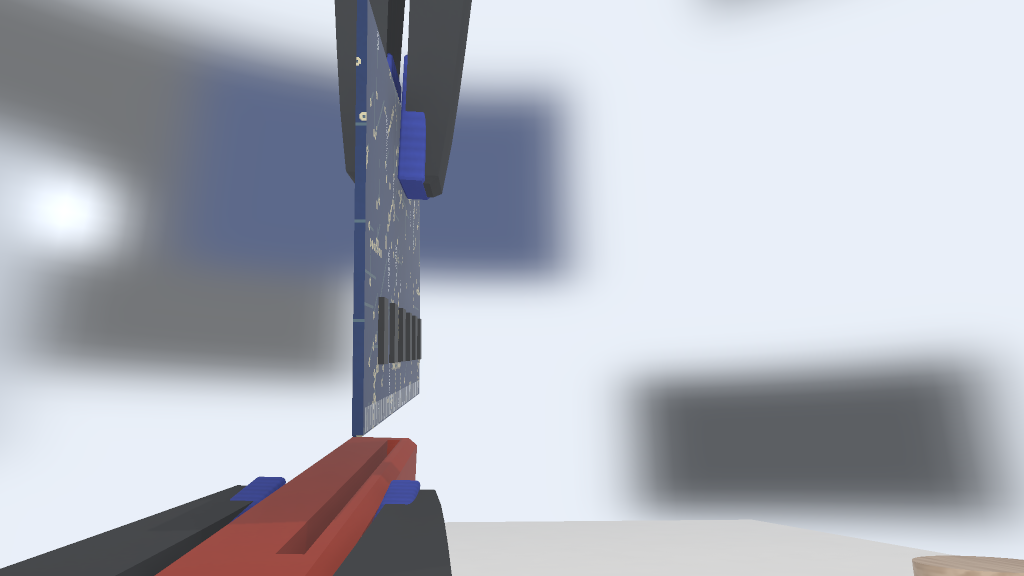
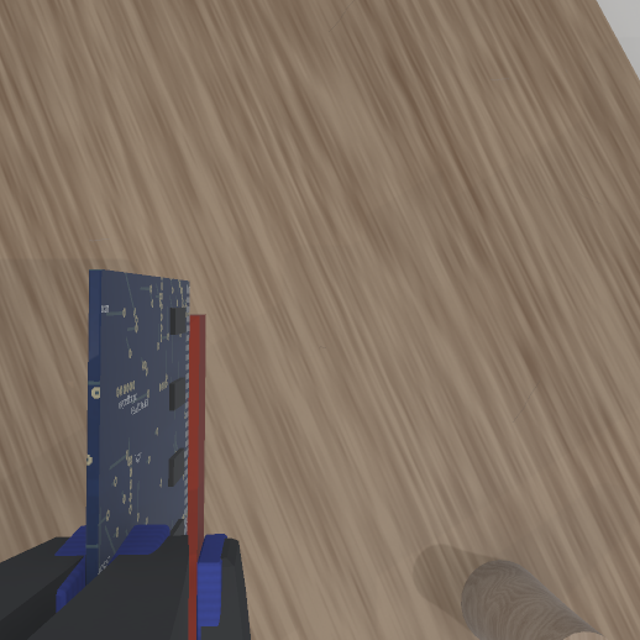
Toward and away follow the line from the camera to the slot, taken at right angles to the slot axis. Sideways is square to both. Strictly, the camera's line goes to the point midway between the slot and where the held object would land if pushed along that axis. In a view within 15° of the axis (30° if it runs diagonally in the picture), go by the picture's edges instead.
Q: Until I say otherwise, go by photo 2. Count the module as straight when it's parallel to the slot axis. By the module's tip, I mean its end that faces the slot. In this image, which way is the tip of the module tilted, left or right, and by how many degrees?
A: Right, 2.5 degrees
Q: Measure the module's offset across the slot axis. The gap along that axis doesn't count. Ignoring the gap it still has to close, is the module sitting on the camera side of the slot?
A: Yes
